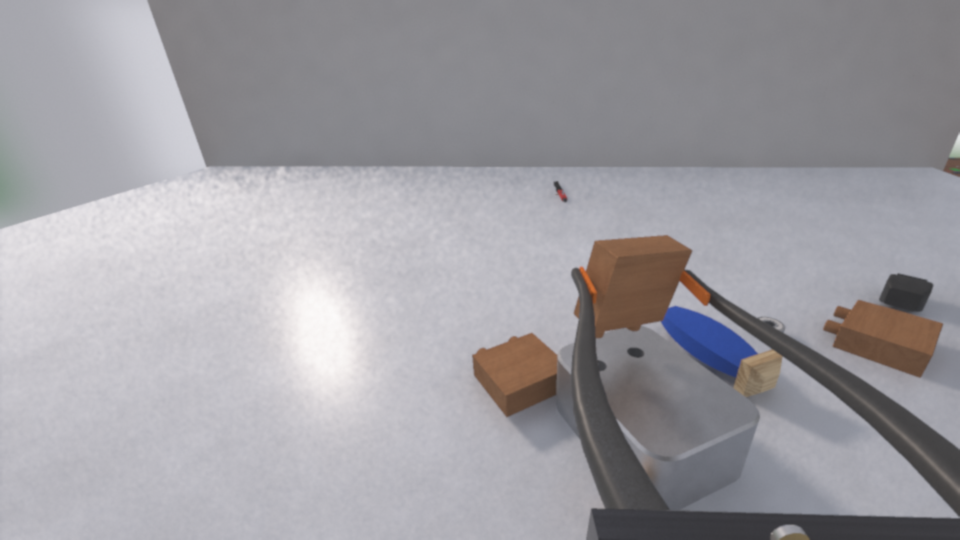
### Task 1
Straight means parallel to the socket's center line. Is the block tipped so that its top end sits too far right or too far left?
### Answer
right

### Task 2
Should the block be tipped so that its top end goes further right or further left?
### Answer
left

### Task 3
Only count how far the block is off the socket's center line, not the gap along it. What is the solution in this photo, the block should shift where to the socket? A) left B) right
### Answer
B

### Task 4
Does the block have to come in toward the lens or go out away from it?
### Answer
in

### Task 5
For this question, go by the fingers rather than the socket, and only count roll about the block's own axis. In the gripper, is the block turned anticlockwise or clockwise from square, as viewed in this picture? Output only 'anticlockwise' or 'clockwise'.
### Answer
anticlockwise

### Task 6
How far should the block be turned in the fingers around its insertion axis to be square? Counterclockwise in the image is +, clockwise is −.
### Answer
-24°
